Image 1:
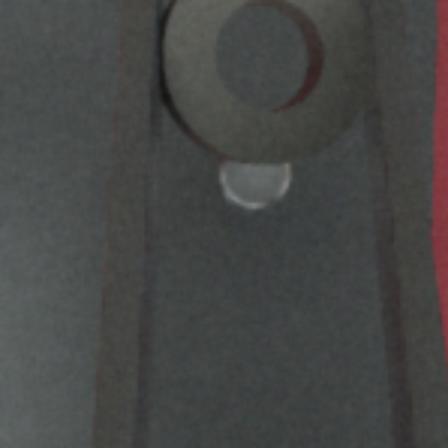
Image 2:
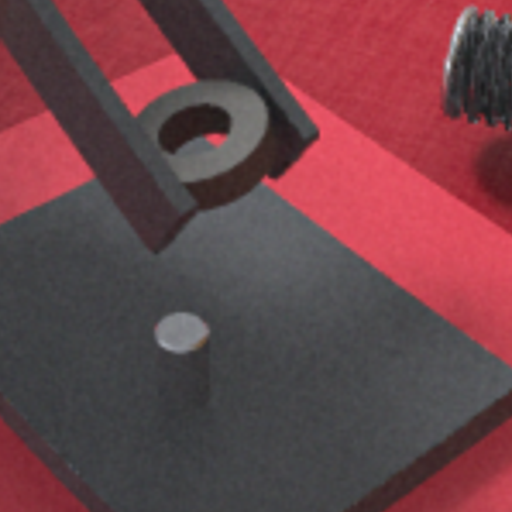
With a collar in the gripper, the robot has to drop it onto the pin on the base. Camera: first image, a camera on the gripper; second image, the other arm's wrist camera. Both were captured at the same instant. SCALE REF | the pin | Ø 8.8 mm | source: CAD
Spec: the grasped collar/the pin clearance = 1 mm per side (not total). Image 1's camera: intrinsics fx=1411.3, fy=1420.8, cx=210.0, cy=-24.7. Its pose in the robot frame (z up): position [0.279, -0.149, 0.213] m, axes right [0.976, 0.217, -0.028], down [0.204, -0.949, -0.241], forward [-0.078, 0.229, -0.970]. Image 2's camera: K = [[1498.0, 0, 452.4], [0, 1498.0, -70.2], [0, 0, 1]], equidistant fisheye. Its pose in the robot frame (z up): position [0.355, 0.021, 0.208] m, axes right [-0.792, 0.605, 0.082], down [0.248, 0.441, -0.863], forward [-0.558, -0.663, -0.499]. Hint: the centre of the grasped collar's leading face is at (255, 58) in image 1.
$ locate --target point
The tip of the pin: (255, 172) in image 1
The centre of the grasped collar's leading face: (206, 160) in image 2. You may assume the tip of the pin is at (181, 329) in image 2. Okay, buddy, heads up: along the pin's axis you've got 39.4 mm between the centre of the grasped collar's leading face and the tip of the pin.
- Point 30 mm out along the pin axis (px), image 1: (256, 141)
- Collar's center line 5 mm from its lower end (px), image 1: (267, 55)
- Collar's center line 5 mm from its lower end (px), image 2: (196, 135)
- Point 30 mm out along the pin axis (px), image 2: (175, 188)
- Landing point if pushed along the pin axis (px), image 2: (211, 352)
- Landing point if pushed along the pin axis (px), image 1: (254, 116)

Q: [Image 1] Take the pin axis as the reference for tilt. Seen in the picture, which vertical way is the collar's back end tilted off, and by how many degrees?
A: Down, 7°

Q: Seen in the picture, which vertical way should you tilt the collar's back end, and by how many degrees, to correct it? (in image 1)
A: Up, 7°

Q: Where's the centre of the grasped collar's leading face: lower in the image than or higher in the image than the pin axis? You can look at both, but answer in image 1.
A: Higher

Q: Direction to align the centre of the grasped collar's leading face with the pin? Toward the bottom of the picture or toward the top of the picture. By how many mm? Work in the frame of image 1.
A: Down, 7.0 mm

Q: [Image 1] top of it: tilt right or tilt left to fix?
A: left

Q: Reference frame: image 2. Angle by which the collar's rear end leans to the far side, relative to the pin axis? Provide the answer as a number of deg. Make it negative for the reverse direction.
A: -3

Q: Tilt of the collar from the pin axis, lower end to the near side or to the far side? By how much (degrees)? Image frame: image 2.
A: Far side, 3 degrees

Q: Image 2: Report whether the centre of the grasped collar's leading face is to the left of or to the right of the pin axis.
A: Right

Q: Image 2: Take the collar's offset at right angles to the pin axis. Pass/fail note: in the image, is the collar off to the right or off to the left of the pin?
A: Off to the right
